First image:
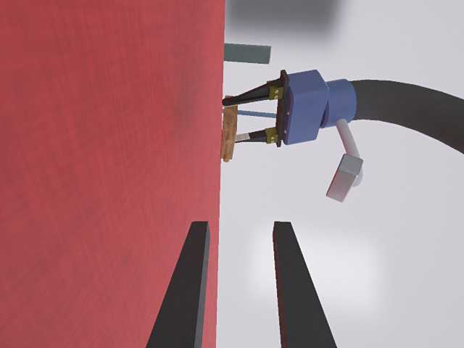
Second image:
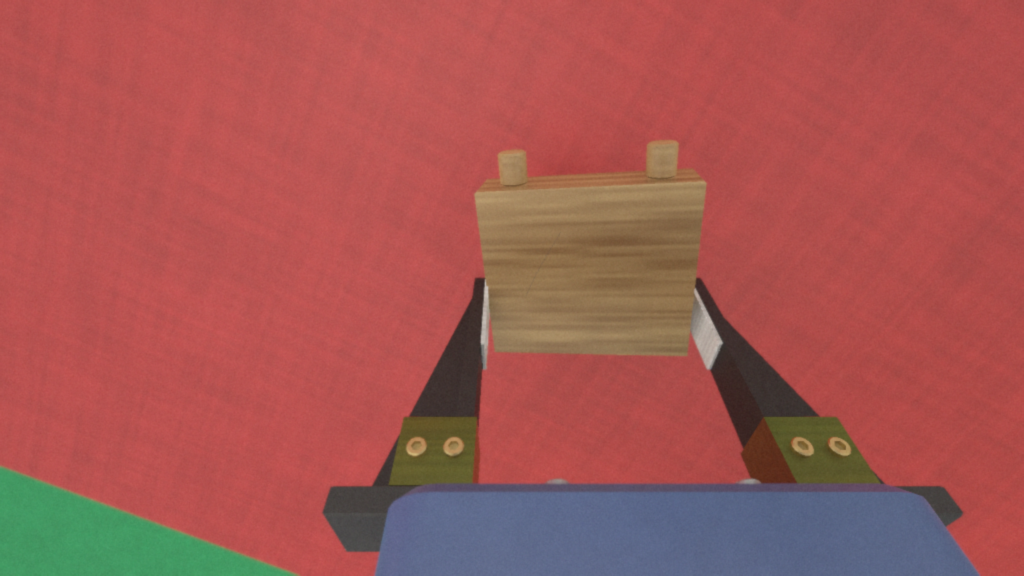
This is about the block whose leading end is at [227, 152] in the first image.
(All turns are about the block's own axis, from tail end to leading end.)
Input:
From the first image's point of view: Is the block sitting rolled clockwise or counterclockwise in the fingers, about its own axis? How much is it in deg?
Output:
Clockwise, 9°
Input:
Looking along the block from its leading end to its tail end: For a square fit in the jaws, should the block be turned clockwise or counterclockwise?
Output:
Counterclockwise
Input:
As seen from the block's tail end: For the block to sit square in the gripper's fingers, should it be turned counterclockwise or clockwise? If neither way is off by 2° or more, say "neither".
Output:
Clockwise
